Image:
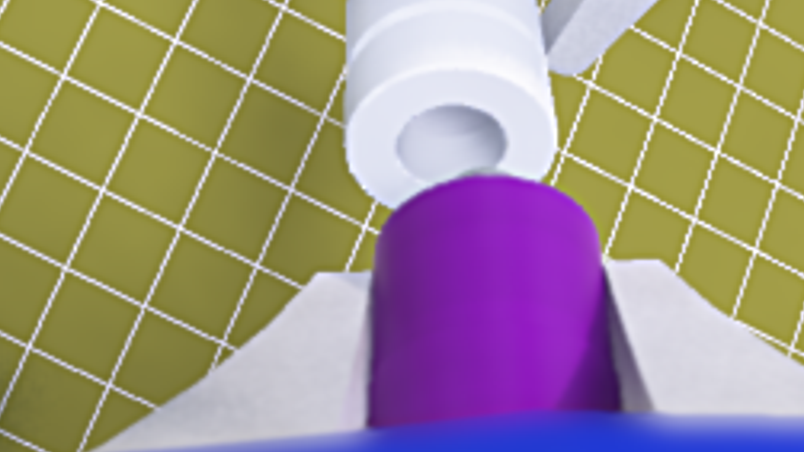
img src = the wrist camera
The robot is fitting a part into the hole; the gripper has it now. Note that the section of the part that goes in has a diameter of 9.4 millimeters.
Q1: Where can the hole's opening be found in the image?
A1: (451, 147)

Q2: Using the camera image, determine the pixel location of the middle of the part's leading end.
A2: (484, 198)

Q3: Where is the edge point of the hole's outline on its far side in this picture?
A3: (455, 187)

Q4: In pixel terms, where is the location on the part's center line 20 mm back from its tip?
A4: (492, 366)

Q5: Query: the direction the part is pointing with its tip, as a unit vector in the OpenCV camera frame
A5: [-0.01, -0.63, 0.78]

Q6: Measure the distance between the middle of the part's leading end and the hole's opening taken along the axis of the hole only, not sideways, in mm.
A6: 11 mm

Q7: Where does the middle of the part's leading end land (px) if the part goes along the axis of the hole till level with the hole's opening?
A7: (477, 121)

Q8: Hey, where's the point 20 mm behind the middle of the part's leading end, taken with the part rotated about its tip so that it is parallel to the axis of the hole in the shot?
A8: (501, 367)

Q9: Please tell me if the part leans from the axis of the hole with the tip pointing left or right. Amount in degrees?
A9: Right, 2 degrees

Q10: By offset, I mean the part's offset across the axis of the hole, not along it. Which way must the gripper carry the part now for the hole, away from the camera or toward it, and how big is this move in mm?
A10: Away from the camera, 3 mm.

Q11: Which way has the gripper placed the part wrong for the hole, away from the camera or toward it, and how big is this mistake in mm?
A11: Toward the camera, 3 mm.
